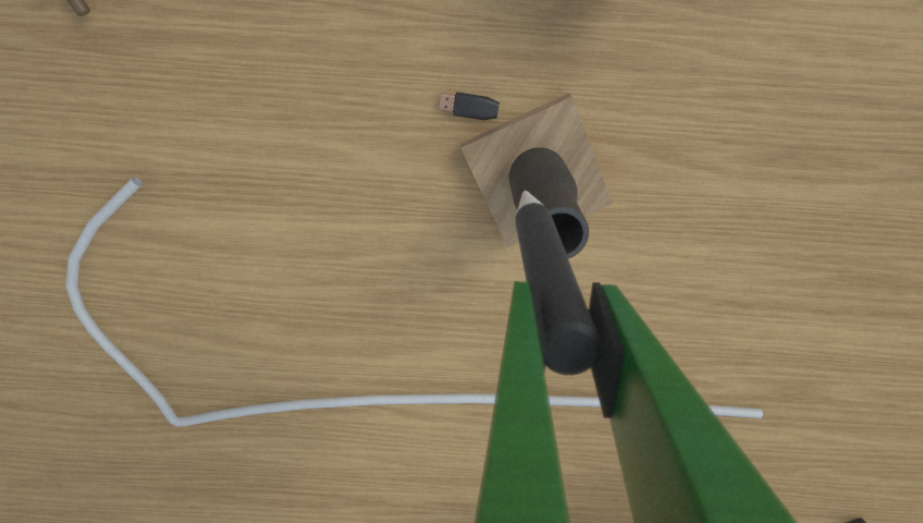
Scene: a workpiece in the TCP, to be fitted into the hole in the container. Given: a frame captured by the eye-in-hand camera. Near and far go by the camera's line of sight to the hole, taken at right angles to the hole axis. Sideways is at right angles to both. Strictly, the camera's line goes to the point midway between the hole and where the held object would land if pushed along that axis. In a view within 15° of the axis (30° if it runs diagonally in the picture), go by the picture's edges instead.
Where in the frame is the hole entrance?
x=560, y=234

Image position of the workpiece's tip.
x=525, y=193

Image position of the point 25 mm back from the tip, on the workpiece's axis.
x=531, y=215

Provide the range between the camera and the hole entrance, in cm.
20.7 cm

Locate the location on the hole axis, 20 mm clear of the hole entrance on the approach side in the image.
x=568, y=257

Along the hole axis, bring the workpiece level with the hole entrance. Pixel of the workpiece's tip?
x=525, y=193

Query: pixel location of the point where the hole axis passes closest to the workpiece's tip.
x=560, y=234

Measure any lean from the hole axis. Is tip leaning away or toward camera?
away

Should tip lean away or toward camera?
toward

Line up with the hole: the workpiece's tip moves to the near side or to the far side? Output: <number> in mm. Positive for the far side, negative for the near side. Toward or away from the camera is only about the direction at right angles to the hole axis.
18.5
